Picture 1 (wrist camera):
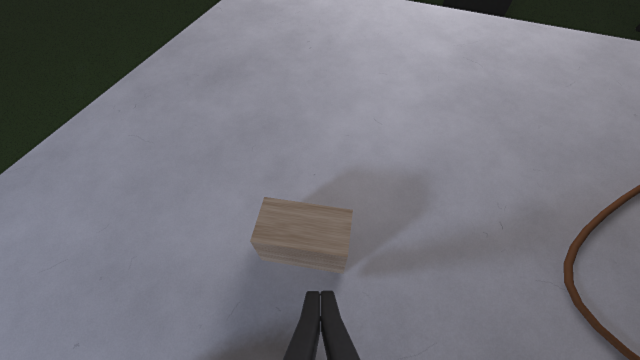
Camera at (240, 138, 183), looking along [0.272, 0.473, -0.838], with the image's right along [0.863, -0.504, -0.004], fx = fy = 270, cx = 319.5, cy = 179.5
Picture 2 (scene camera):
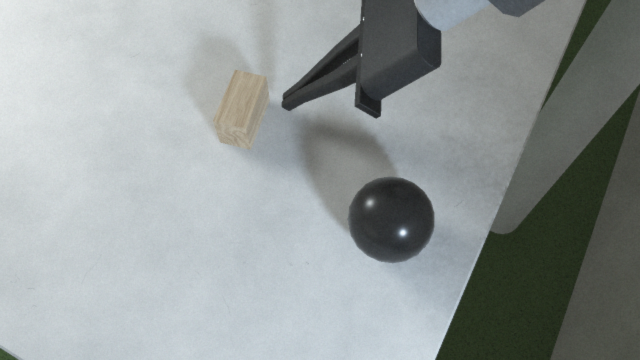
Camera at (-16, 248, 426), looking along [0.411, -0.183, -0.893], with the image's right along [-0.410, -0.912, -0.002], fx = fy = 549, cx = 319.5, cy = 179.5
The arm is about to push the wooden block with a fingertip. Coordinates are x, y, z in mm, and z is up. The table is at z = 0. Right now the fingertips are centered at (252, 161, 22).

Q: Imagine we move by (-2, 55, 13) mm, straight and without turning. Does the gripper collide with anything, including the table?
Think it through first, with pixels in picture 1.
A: Path of the gripper's tip: (320, 299) to (271, 212)
Height above the table: 22 mm to 35 mm
After 22 mm, a finger hits the wooden block at (311, 254).
Answer: Yes

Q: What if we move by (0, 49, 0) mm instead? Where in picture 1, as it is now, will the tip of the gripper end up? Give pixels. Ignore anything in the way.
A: (281, 227)

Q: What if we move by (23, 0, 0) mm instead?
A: (354, 277)

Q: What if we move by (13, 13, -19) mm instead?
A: (326, 274)
